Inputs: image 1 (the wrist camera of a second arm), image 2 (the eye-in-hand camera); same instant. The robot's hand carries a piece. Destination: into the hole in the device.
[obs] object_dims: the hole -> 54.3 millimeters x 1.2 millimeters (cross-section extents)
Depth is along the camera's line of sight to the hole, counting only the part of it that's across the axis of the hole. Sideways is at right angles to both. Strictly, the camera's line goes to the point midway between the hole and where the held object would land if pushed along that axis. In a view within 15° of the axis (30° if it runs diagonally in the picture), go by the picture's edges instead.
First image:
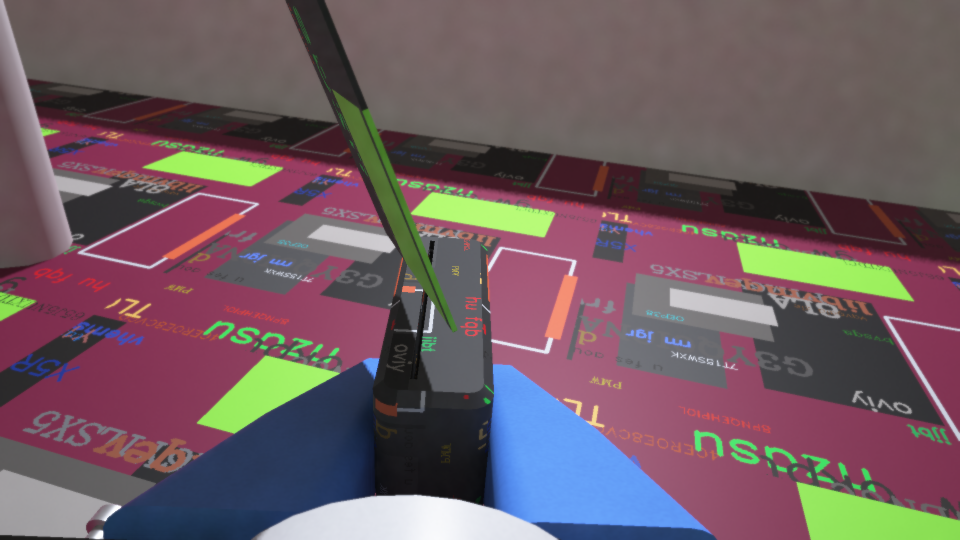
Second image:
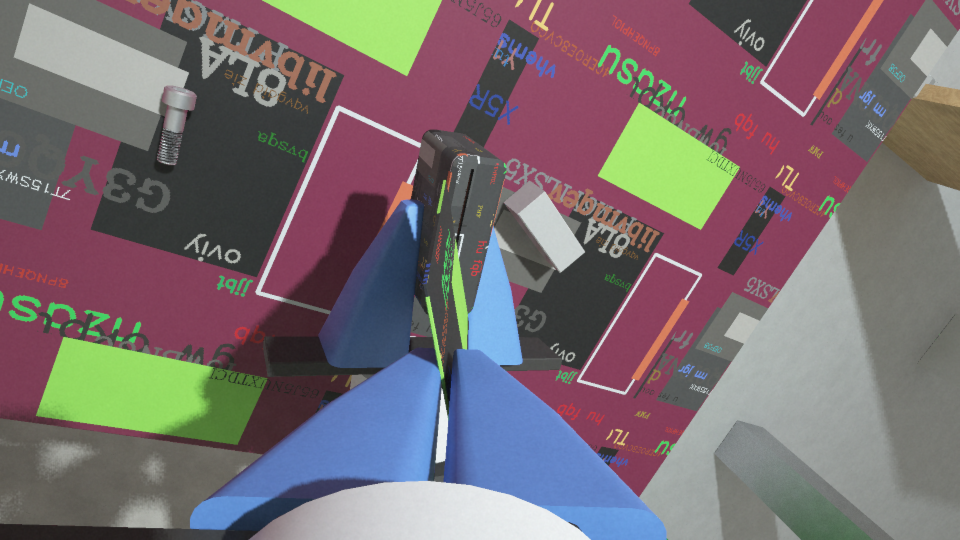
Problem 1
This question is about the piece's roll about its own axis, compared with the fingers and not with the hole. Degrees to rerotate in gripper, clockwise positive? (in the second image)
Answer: +10.2°
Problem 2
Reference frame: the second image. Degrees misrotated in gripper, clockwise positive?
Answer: -10.2°
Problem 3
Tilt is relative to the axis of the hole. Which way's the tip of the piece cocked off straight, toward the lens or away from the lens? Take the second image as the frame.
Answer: Away
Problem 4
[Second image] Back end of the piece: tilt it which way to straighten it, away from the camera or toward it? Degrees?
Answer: Away from the camera, 16.1°
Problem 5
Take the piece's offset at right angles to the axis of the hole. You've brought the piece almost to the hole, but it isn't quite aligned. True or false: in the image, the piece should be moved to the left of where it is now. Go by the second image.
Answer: False
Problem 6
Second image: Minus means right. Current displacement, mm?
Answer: 3 mm
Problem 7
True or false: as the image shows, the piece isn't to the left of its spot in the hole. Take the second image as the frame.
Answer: False
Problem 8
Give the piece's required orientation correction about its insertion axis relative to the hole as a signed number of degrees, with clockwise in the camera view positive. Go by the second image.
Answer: 20.2°
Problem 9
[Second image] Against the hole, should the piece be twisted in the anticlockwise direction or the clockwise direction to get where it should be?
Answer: clockwise
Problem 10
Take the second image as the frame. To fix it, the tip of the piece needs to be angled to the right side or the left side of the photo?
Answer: It needs to be angled to the left side.
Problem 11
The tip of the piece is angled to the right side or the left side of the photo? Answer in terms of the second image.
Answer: It is angled to the right side.
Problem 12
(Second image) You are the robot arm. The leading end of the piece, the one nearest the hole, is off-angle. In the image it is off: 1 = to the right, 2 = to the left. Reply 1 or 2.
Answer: 1
